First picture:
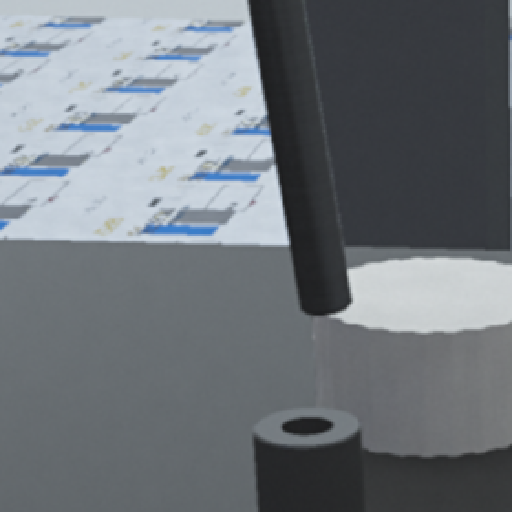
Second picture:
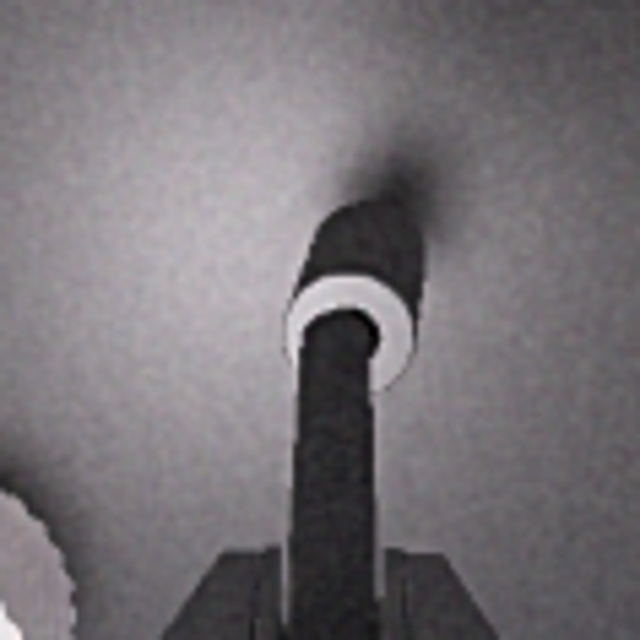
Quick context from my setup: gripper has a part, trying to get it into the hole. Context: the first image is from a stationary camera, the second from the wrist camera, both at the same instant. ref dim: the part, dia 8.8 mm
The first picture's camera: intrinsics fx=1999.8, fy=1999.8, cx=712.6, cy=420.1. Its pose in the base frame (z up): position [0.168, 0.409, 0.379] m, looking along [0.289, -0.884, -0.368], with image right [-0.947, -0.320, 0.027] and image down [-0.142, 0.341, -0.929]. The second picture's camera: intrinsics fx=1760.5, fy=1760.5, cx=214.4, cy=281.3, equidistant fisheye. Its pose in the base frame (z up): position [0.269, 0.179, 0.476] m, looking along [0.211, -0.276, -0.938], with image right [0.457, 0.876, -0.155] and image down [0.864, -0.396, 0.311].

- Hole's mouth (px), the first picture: (307, 426)
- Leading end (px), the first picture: (327, 308)
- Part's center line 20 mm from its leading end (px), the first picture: (307, 193)
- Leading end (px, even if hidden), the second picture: (335, 339)
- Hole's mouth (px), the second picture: (348, 336)
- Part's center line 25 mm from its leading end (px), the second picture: (334, 432)
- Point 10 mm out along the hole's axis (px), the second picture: (342, 362)
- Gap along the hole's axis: 23.6 mm
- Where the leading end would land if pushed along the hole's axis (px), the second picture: (351, 280)
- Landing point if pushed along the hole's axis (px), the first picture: (333, 439)
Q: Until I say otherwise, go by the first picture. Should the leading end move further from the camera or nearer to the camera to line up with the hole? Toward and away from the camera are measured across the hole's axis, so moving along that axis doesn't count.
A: Further
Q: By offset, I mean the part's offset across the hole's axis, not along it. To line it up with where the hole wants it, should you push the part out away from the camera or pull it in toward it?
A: Push out
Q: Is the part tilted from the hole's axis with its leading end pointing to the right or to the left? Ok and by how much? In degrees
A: 6 deg right
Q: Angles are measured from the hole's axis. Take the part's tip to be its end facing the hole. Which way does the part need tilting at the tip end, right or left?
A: Left
